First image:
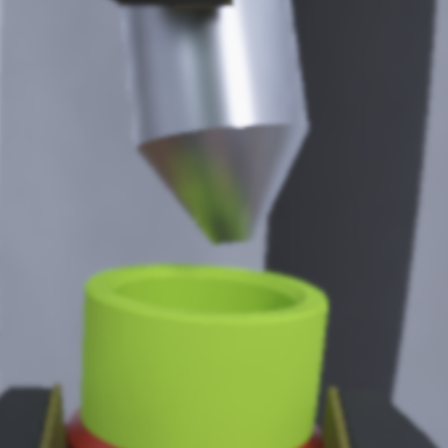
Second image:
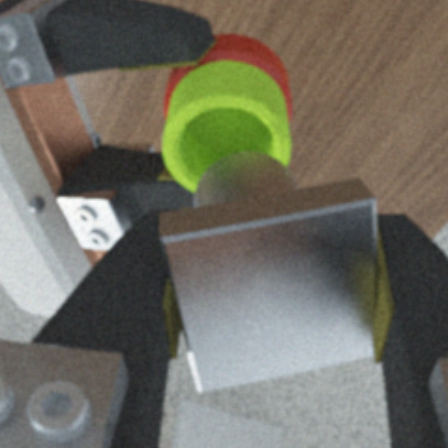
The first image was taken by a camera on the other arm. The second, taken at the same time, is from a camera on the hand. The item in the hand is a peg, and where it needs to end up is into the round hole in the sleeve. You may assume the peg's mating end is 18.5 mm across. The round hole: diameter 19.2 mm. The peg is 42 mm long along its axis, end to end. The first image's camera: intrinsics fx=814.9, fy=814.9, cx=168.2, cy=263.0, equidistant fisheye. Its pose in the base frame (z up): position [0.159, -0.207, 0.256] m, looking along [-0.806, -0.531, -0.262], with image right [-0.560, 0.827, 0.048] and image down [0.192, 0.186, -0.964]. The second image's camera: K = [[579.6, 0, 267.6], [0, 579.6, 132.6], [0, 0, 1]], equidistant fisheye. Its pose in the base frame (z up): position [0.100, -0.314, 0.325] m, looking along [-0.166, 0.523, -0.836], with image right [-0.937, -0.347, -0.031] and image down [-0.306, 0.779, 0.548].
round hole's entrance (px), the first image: x=206, y=287
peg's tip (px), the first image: x=233, y=243
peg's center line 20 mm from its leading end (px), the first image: x=211, y=59
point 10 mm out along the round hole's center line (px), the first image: x=212, y=192
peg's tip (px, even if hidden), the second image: x=237, y=173
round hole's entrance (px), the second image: x=226, y=151
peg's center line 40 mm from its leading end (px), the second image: x=278, y=297
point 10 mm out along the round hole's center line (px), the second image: x=225, y=182
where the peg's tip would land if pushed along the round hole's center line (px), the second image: x=237, y=159
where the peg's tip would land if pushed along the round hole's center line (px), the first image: x=229, y=285
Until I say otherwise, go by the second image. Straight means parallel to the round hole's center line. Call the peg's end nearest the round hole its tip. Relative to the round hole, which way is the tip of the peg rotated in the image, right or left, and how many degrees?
Left, 7 degrees
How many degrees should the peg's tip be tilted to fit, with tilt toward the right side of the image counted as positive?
7°
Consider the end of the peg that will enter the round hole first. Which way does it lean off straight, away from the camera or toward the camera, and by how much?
Away from the camera, 12°
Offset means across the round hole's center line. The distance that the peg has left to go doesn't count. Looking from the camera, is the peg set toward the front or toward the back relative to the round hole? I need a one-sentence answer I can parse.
It is set toward the back.
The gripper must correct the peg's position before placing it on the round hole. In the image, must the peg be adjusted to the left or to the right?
To the left
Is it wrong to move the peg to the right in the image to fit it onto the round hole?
Yes
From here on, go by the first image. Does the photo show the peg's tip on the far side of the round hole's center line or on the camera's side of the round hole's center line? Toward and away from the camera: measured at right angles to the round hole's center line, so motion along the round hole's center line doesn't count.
far side
